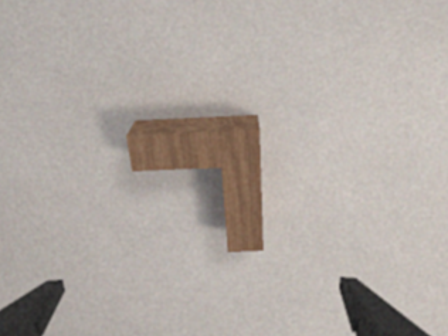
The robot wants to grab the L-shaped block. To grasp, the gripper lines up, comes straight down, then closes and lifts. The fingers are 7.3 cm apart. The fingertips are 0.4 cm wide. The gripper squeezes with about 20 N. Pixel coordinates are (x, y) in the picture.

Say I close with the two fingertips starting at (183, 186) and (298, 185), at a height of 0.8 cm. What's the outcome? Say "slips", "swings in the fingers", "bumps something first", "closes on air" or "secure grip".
secure grip
